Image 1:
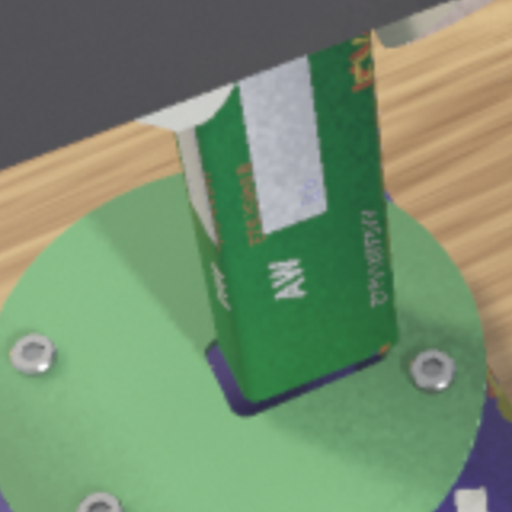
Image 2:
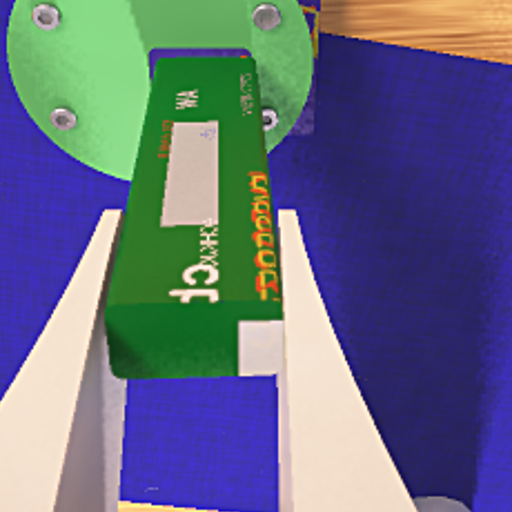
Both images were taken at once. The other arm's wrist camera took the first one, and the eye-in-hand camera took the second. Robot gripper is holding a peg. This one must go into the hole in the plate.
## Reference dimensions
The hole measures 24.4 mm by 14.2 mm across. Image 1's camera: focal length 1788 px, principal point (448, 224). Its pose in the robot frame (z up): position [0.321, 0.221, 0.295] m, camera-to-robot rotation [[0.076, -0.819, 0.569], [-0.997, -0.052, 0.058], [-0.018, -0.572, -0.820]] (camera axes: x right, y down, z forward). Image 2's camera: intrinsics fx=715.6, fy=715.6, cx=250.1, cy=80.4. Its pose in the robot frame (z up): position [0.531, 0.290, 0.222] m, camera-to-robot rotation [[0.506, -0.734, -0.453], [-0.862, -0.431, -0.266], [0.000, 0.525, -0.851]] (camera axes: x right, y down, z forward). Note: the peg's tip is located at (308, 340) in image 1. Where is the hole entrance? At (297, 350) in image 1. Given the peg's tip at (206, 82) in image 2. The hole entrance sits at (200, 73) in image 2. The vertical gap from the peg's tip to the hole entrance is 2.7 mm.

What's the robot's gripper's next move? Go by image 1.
Swing the peg's rear end 7° nearer to the camera, pivoting on its leading end. Move the peg 2 mm to the left. Then push it straight in.
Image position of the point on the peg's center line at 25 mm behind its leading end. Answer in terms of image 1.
(290, 222)
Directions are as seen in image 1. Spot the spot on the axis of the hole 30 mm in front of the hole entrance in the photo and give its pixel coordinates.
(277, 230)
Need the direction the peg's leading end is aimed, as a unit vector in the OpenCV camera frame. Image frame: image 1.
[0.04, 0.67, 0.74]
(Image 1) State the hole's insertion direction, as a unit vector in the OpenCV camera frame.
[0.02, 0.57, 0.82]
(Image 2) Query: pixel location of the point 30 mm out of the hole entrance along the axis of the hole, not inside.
(191, 150)
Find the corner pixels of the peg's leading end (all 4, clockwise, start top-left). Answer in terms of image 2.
(154, 57), (256, 55), (256, 106), (158, 108)
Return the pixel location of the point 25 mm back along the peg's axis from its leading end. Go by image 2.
(204, 134)
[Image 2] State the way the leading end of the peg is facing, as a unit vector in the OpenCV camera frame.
[-0.04, -0.42, 0.91]
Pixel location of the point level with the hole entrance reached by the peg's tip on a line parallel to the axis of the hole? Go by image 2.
(207, 76)
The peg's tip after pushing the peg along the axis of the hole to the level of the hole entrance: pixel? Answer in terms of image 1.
(310, 350)
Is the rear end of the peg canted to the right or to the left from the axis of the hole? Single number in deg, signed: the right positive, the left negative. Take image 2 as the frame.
1
